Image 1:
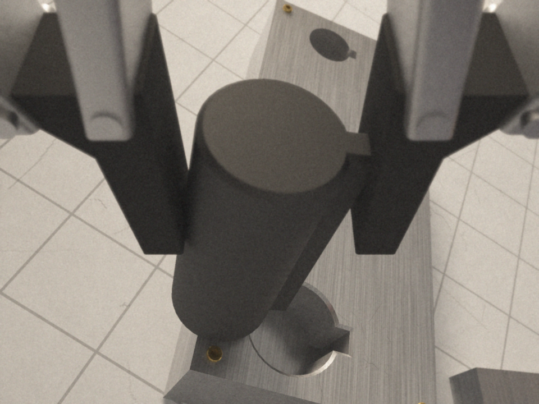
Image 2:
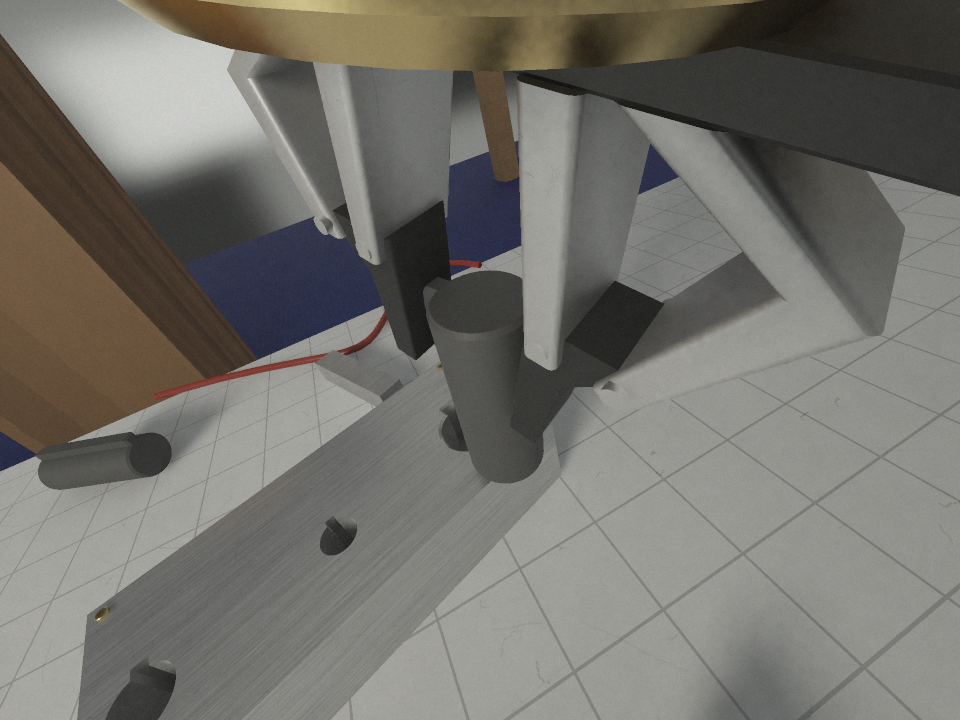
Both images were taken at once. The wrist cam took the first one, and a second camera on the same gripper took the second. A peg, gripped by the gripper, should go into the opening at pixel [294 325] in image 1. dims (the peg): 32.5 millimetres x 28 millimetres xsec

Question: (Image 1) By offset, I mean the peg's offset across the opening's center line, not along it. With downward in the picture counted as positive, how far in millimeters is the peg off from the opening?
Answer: -5.4 mm
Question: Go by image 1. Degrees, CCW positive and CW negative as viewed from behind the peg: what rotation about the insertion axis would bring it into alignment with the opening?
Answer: -8°
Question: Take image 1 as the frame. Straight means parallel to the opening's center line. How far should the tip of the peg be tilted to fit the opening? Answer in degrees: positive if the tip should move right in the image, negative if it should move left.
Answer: -9°
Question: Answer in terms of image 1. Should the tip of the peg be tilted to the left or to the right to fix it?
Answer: The tip should be tilted to the left.
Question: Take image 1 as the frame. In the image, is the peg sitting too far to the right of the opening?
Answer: No
